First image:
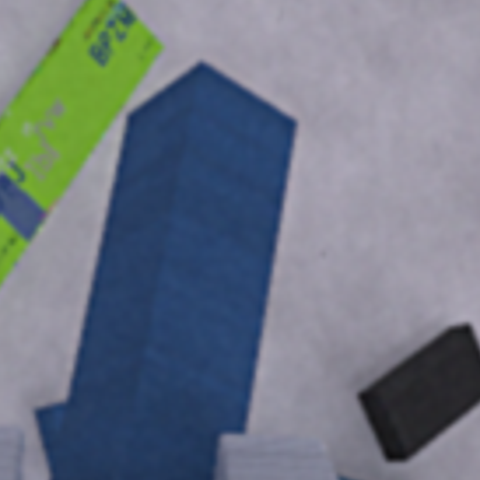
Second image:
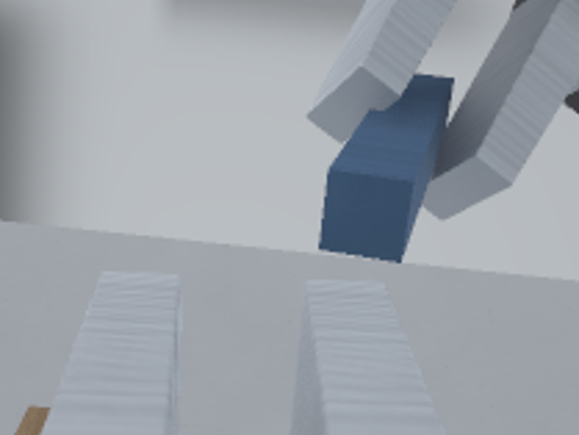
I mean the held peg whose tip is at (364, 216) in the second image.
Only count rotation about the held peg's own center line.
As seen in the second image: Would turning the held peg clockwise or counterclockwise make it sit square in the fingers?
Clockwise

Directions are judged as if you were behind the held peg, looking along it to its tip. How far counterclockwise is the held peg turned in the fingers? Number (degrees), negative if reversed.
-32.4

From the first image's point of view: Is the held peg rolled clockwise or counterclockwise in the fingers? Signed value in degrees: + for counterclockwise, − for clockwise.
-32.4

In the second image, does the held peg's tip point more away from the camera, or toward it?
Toward
